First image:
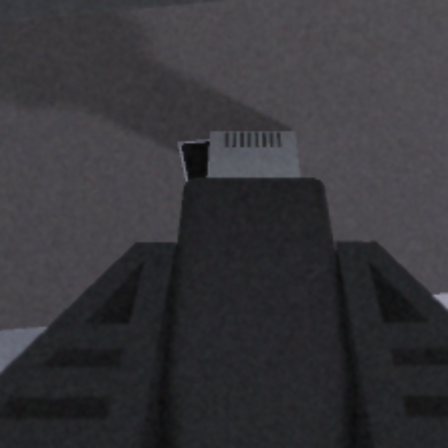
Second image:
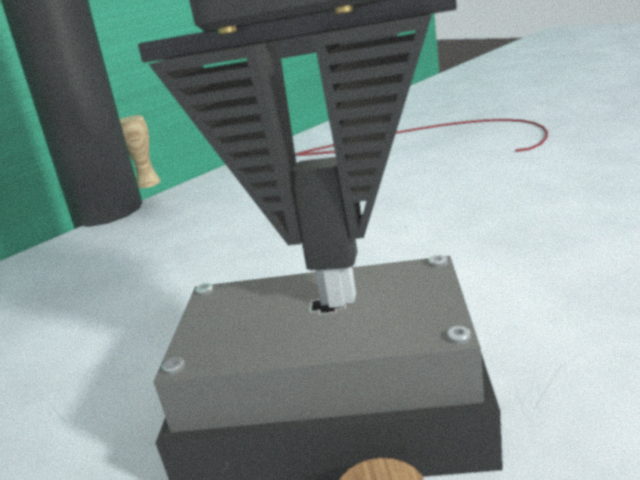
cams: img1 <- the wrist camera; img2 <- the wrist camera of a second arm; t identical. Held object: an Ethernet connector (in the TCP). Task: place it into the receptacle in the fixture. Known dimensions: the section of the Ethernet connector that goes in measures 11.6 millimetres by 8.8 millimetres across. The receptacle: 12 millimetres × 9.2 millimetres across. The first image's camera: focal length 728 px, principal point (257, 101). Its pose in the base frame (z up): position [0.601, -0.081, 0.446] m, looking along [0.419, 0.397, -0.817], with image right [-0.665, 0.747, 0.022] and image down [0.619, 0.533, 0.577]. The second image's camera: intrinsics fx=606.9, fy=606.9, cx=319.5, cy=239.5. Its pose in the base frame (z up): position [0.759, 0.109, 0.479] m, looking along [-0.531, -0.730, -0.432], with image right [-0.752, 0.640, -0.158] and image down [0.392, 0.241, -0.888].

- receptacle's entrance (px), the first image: (226, 159)
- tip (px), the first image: (252, 150)
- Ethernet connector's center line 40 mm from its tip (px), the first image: (257, 398)
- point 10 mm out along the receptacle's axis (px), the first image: (225, 208)
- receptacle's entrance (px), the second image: (328, 304)
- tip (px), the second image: (338, 299)
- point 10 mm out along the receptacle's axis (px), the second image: (323, 279)
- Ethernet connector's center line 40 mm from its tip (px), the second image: (321, 192)
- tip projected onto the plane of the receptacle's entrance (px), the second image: (338, 300)
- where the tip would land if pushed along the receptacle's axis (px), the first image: (252, 148)
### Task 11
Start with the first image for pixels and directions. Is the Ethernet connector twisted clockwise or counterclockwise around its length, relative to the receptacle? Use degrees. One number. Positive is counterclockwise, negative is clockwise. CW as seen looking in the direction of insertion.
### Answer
-6
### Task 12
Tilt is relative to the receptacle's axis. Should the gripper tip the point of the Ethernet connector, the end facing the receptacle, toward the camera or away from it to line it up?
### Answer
Toward the camera
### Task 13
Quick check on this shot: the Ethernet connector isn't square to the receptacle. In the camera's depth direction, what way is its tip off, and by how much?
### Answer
Away from the camera, 4°
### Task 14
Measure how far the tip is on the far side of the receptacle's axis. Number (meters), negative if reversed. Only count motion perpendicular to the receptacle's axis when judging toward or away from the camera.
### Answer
-0.0019
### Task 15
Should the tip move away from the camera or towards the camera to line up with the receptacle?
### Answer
away
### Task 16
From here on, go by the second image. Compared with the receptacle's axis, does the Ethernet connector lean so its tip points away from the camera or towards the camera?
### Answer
towards
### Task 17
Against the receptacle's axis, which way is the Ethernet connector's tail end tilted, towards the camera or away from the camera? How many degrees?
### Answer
away, 4 degrees
